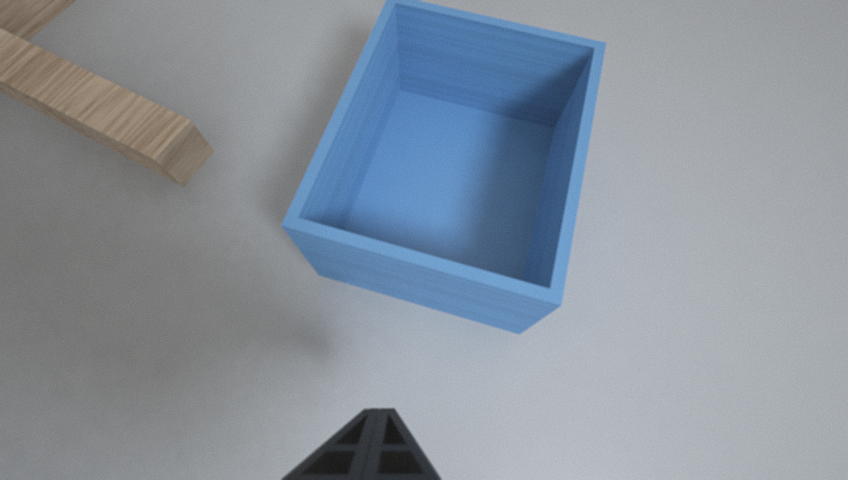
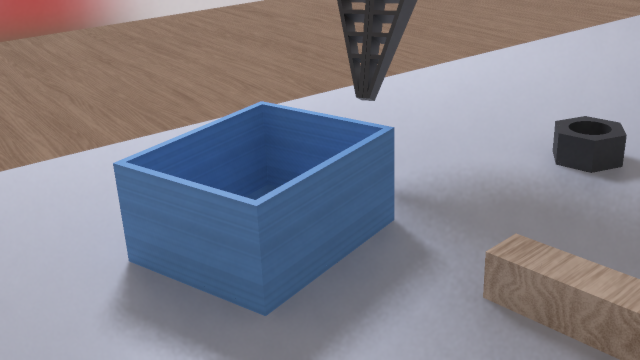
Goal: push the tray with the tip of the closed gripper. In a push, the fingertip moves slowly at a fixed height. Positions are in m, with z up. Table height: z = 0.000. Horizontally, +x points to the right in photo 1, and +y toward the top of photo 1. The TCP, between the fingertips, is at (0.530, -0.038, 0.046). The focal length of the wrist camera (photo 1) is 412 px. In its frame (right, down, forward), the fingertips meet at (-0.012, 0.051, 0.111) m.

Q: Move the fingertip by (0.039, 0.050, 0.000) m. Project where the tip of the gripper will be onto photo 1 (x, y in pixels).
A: (508, 255)

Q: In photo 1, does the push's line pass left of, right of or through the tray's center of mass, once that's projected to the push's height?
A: Right of it

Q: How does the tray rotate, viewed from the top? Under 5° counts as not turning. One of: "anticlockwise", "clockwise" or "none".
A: anticlockwise

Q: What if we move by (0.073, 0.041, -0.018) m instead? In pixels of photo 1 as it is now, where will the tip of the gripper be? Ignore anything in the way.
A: (598, 299)

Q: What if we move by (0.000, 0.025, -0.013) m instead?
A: (386, 344)

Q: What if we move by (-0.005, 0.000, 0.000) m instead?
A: (360, 430)
